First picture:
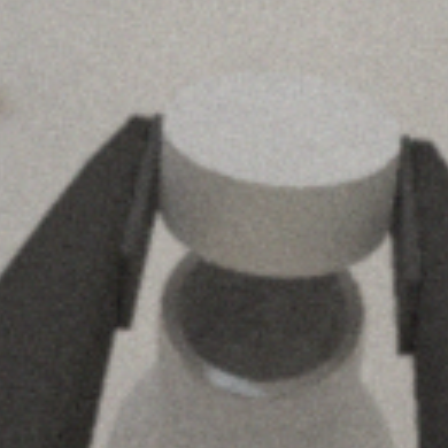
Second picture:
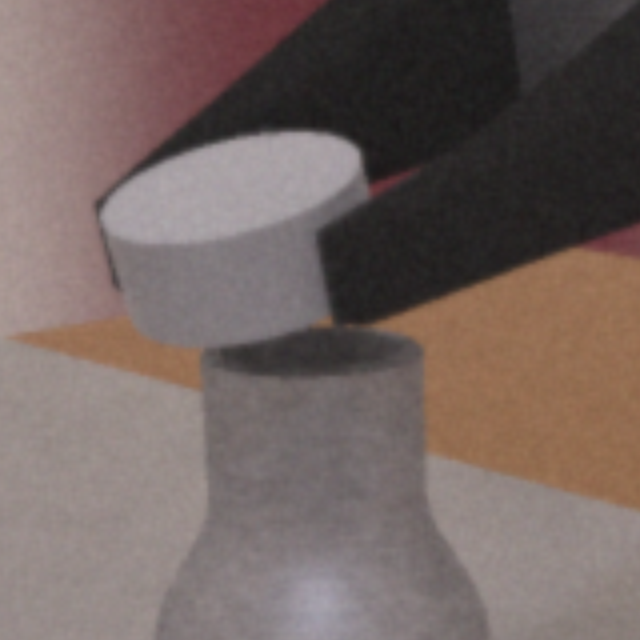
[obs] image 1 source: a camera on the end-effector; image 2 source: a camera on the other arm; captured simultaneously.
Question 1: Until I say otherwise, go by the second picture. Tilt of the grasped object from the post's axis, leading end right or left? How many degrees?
right, 11°
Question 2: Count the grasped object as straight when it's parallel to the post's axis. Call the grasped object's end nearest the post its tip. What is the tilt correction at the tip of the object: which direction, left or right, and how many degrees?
Left, 11°
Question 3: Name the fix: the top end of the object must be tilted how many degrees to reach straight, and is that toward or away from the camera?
12 degrees away from the camera
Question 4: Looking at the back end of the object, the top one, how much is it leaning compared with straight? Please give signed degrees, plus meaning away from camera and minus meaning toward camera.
-12°
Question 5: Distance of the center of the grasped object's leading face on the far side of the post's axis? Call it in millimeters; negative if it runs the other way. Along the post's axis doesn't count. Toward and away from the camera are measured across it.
-7
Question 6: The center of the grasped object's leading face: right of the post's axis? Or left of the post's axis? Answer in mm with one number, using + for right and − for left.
-7
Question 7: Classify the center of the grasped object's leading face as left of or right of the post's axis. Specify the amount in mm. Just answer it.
left, 7 mm
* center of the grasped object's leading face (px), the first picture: (274, 210)
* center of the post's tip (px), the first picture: (262, 306)
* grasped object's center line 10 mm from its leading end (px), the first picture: (279, 147)
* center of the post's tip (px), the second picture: (311, 347)
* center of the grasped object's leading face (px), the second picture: (257, 288)
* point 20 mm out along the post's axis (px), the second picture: (306, 191)
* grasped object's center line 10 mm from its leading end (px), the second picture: (237, 213)
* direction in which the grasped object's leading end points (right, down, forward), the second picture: [0.19, 0.79, 0.58]
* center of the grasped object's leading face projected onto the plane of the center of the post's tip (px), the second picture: (260, 360)
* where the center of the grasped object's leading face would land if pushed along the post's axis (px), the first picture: (270, 253)
